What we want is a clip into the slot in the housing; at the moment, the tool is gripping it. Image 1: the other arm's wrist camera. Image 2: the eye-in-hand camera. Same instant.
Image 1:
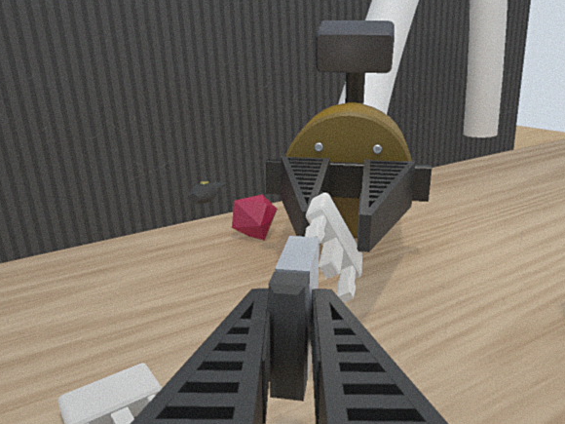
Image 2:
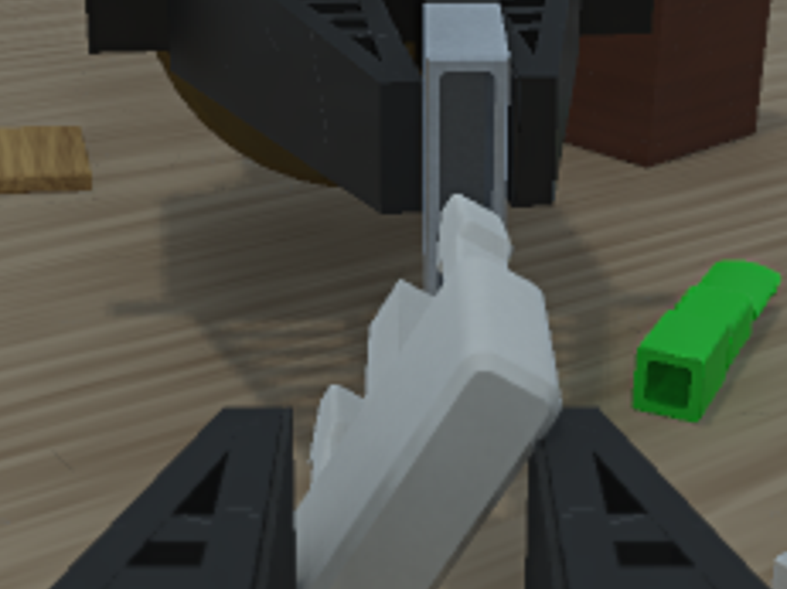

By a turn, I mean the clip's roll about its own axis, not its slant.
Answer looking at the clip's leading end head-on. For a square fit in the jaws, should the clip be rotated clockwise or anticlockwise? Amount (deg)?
clockwise, 30°
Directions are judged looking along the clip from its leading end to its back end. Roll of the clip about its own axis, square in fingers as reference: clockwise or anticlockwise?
anticlockwise
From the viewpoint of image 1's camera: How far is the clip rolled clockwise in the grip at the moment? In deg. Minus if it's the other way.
-30
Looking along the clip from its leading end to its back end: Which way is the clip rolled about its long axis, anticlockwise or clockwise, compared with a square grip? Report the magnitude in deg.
anticlockwise, 30°
